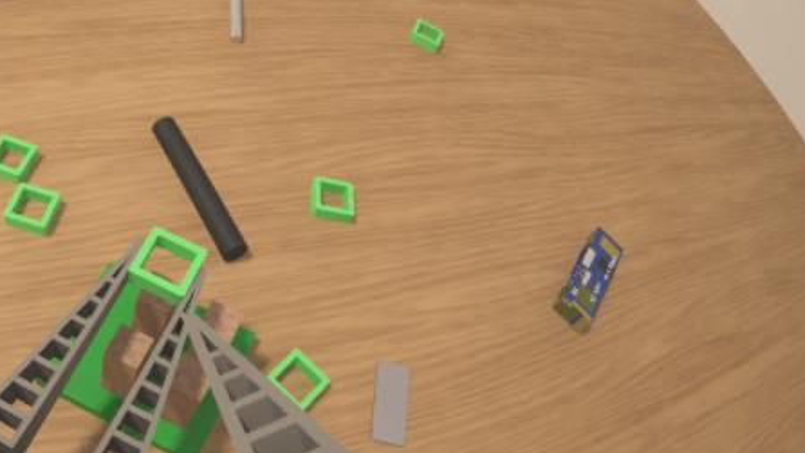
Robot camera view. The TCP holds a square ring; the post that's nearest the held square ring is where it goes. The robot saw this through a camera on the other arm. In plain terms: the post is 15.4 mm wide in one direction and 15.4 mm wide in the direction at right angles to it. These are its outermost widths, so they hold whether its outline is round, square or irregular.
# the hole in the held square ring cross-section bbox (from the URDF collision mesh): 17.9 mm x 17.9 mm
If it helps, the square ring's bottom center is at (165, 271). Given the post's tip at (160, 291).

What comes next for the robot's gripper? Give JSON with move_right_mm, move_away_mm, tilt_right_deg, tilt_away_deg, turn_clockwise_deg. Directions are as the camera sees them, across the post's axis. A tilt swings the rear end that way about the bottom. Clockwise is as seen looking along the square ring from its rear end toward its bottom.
{"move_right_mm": -0.2, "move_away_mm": 0.0, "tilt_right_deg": 0, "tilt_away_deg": 0, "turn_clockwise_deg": 0}
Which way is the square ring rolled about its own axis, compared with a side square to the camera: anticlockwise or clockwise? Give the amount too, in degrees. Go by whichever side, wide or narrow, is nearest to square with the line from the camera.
clockwise, 13°
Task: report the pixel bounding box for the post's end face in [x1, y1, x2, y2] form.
[136, 270, 183, 313]
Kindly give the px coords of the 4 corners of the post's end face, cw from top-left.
(152, 270), (183, 285), (168, 313), (136, 297)
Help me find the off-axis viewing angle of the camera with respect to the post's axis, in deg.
29°
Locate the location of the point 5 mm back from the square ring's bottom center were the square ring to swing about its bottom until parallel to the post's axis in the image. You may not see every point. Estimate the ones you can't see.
(167, 264)
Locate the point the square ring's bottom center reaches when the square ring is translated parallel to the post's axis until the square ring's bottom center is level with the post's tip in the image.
(160, 291)
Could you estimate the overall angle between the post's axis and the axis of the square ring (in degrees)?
0°
